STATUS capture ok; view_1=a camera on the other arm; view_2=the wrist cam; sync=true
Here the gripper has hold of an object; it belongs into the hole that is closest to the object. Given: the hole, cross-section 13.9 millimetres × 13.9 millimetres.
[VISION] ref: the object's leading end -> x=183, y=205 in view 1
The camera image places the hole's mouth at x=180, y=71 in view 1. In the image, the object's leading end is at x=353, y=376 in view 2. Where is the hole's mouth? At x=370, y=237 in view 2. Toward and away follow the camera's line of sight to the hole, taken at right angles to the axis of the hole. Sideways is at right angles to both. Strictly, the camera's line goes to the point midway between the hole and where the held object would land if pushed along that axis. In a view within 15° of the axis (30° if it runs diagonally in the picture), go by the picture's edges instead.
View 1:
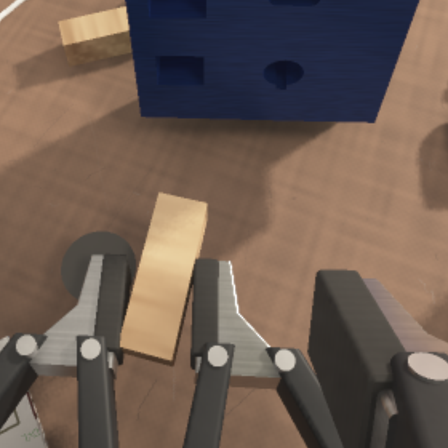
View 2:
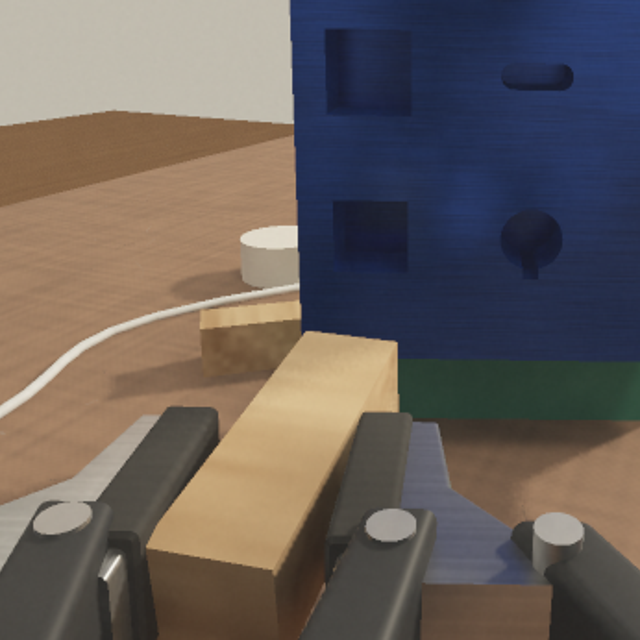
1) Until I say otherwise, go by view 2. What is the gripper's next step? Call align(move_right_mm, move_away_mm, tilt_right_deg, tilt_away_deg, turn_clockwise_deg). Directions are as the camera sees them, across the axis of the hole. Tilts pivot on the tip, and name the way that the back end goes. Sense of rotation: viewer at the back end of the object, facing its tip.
align(-5.6, -7.2, 7, -11, -1)
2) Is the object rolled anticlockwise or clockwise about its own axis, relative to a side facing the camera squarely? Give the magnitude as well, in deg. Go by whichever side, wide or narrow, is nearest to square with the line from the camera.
Anticlockwise, 28 deg
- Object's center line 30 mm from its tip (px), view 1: x=155, y=319
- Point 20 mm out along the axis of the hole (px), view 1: x=176, y=127
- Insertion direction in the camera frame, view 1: [0.07, -0.79, 0.61]
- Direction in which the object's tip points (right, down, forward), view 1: [0.25, -0.85, 0.47]
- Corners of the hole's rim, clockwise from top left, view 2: x=332, y=200, x=407, y=201, x=408, y=273, x=334, y=272
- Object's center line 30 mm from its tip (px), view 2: x=255, y=539
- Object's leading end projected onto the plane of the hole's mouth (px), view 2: x=385, y=281
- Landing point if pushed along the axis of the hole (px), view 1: x=189, y=89
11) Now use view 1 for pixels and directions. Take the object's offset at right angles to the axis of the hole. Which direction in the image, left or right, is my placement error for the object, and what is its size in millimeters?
Right, 3.1 mm
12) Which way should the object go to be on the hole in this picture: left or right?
left
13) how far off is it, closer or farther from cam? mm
farther, 8.6 mm
